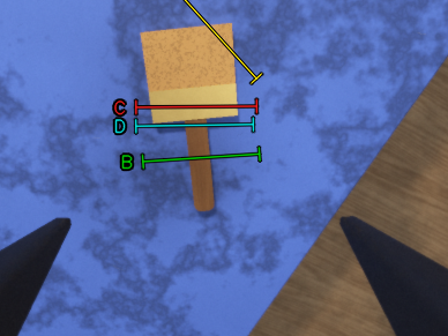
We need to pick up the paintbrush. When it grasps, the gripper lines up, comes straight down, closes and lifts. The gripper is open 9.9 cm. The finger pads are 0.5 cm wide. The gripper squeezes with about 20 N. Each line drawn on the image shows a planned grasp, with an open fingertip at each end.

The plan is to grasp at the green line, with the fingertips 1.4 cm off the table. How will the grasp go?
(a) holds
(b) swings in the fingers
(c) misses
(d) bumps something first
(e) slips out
c
